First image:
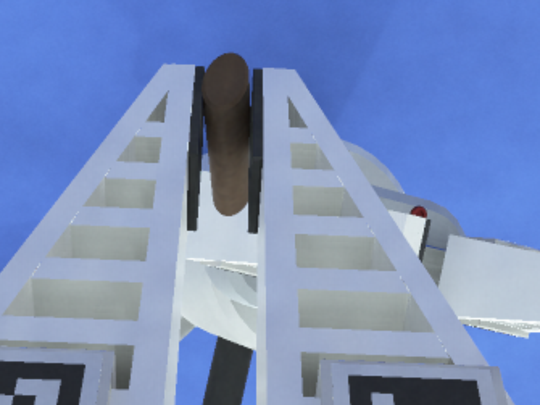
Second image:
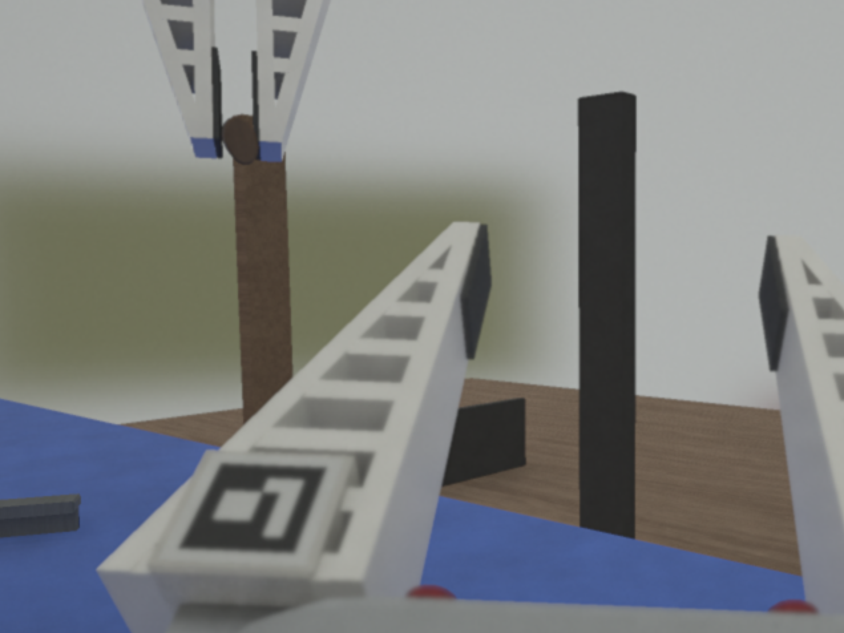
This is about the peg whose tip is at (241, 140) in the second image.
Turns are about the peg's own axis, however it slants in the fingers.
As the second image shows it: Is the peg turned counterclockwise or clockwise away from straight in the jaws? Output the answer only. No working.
Counterclockwise

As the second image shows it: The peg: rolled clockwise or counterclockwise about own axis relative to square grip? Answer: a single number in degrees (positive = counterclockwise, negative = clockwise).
11

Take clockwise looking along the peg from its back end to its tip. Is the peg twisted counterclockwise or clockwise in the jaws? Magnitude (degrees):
Clockwise, 11°

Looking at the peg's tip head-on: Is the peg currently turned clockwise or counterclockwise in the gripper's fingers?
Counterclockwise
